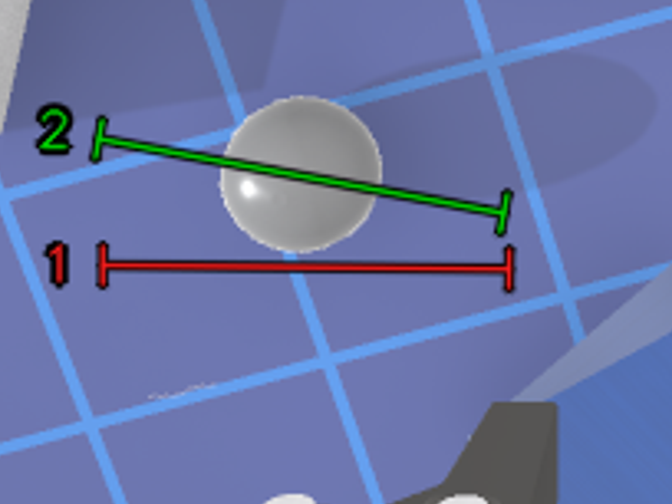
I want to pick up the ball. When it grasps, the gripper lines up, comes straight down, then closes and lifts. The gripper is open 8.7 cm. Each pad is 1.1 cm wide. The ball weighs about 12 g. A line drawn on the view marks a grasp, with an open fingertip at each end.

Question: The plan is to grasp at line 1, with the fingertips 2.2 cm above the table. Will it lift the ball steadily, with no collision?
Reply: No.
